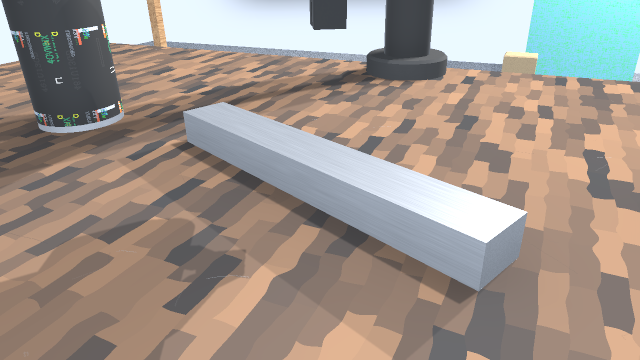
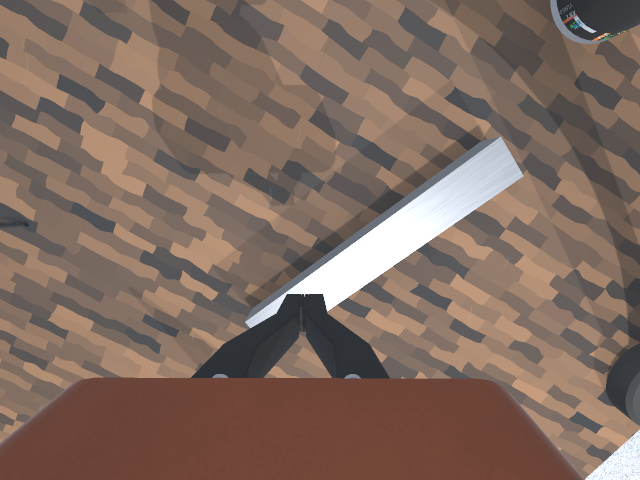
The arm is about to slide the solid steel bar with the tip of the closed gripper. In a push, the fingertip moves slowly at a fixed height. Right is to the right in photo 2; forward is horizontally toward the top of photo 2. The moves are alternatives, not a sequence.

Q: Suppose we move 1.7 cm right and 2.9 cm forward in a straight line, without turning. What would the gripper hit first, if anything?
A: Nothing

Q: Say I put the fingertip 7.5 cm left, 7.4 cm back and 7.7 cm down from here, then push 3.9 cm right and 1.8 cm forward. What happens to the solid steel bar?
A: It slides along with almost no turn.

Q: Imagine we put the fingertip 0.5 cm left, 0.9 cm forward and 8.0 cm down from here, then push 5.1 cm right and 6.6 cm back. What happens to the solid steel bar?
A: It slides, and turns counterclockwise by about 35° (seen from above).

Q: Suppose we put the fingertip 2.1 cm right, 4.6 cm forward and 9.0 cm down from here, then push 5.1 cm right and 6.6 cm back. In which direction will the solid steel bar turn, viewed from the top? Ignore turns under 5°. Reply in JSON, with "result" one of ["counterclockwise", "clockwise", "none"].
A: {"result": "clockwise"}

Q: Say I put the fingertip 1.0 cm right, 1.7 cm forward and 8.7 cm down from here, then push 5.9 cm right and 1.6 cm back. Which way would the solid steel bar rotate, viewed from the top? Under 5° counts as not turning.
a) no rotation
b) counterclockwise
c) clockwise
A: a

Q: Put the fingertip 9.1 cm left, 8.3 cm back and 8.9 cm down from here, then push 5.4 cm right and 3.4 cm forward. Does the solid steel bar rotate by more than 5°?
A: No

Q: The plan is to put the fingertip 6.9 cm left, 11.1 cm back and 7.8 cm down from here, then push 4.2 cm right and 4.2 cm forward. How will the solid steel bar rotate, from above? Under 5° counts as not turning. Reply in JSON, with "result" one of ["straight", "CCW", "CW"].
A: {"result": "straight"}
